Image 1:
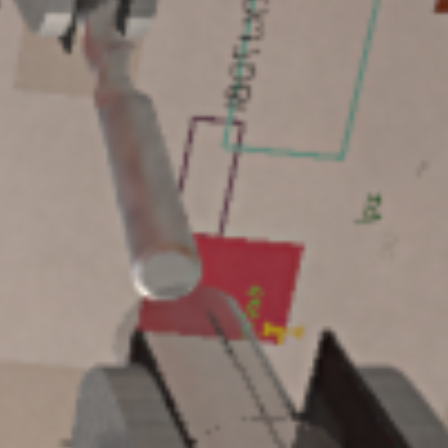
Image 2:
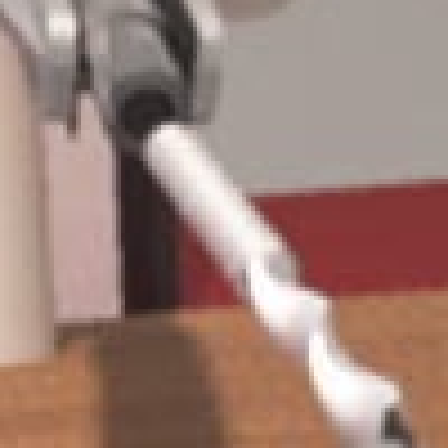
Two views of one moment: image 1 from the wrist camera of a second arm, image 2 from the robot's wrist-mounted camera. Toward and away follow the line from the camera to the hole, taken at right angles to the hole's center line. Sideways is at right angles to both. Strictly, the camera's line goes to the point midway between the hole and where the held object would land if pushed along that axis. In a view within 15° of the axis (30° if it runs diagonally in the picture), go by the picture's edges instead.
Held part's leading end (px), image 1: [167, 275]
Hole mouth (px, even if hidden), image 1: [179, 339]
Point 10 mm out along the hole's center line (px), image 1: [152, 284]
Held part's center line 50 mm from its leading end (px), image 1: [115, 75]
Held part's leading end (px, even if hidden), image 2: [169, 148]
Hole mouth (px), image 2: [146, 113]
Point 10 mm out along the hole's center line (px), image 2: [158, 141]
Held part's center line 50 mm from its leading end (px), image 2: [313, 338]
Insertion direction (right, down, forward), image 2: [0.00, -0.49, 0.87]
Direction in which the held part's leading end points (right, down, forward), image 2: [-0.13, -0.48, 0.87]
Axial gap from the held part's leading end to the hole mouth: 10.3 mm
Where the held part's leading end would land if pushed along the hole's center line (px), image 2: [156, 119]
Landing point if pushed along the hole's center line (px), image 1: [196, 332]

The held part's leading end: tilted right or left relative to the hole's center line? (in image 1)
Left

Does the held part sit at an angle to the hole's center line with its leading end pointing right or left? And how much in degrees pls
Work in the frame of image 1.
Left, 6 deg

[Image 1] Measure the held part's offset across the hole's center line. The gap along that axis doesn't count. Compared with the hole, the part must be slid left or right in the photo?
Left

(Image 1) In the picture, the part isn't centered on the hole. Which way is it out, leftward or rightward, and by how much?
Rightward, 1.7 mm
